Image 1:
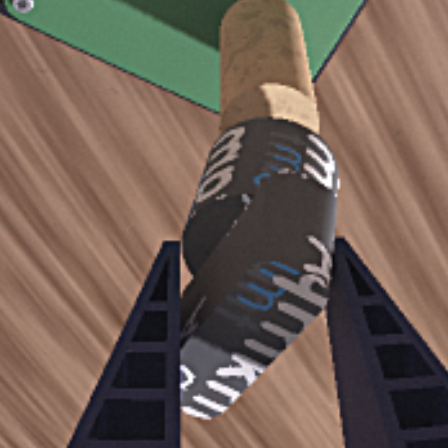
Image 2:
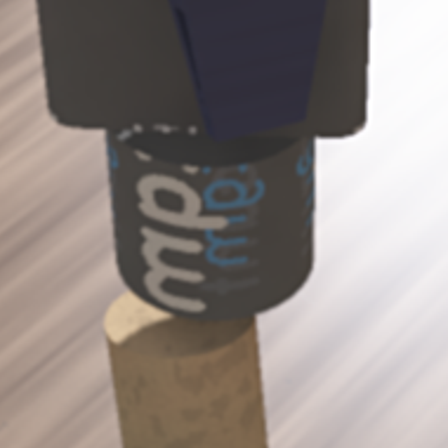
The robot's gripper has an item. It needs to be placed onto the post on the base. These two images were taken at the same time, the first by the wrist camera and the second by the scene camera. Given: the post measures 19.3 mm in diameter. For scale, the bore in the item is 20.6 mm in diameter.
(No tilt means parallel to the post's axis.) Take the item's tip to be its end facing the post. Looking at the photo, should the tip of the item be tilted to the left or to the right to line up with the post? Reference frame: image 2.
To the right.
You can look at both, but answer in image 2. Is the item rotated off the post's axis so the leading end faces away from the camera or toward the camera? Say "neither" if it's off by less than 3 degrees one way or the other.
away
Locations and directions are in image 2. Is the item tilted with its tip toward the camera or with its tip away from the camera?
It's tilted 9° with its tip away from the camera.
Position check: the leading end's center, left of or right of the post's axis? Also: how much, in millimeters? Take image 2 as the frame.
right, 5.3 mm
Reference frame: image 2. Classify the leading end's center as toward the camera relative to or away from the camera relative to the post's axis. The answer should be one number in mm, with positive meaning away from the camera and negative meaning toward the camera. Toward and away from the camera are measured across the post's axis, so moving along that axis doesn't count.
+2.5
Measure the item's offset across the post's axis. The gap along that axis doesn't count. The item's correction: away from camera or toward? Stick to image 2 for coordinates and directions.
Toward the camera.
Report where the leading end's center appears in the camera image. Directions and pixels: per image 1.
(272, 172)
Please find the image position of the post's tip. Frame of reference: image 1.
(269, 127)
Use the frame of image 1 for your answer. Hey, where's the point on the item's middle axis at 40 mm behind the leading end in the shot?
(239, 323)
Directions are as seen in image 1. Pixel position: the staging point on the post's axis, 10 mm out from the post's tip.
(272, 157)
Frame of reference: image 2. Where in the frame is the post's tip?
(180, 315)
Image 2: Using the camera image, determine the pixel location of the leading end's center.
(216, 257)
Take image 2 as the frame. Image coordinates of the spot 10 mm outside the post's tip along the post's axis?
(172, 248)
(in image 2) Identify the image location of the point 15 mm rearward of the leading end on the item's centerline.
(212, 162)
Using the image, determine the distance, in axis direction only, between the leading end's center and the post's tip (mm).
6.7 mm
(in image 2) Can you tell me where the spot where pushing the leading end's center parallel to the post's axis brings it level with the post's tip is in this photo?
(220, 301)
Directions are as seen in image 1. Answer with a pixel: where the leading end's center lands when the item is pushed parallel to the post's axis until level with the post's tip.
(271, 152)
